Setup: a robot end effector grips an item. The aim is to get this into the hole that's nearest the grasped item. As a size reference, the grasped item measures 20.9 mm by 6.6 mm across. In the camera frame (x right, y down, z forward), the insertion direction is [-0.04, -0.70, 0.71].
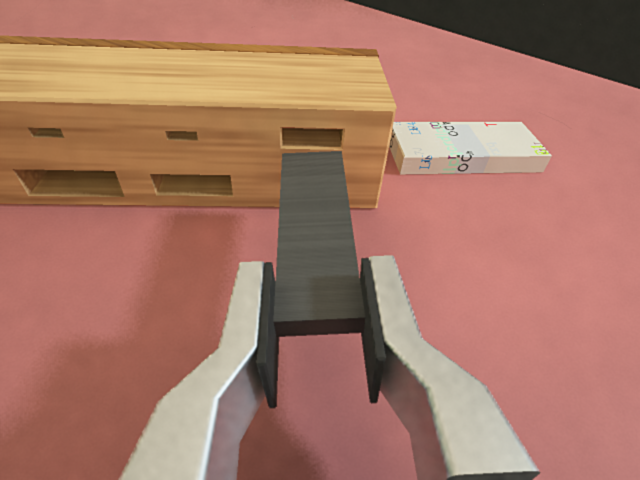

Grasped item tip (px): [312, 160]
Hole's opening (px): [312, 138]
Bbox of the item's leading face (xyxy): [282, 150, 341, 168]
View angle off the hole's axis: 31°
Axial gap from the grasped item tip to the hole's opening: 7 mm
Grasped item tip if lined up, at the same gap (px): [312, 149]
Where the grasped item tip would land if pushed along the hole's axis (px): [311, 149]
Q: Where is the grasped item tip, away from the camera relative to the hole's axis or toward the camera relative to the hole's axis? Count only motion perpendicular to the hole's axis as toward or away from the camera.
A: Away
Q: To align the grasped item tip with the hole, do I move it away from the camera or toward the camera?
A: Toward
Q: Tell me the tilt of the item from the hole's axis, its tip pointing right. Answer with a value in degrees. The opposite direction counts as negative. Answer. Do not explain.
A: 0
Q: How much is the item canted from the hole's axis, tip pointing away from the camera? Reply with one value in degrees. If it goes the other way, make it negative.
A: 0
